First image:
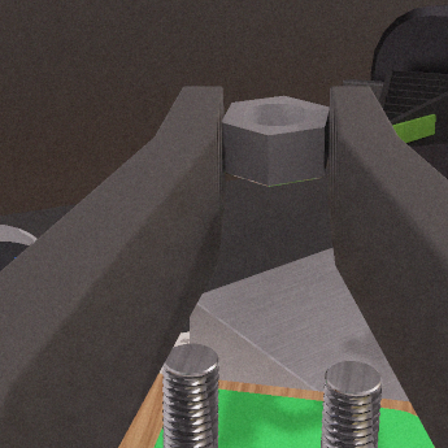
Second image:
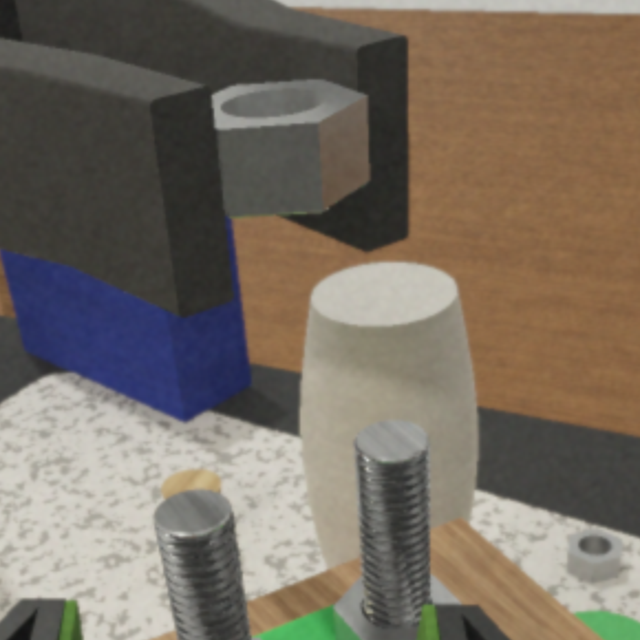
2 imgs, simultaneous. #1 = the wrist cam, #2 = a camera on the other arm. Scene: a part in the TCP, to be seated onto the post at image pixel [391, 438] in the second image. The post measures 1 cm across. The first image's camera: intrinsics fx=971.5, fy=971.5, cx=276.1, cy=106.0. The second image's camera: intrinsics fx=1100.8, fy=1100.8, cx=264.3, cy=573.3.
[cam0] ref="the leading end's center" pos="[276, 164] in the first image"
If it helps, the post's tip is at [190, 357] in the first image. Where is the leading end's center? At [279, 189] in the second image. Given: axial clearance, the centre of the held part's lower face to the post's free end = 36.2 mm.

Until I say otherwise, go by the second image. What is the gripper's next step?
Move the part 11.0 mm to the right and 8.3 mm away from the viewer. Then guide it straight on.
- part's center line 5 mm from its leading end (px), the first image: [276, 135]
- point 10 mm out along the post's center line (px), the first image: [190, 306]
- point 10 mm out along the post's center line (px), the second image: [389, 369]
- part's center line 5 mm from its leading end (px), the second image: [275, 139]
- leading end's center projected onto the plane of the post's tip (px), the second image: [306, 480]
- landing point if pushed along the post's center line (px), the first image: [270, 359]
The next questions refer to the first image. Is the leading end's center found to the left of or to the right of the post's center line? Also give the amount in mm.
right, 13.7 mm
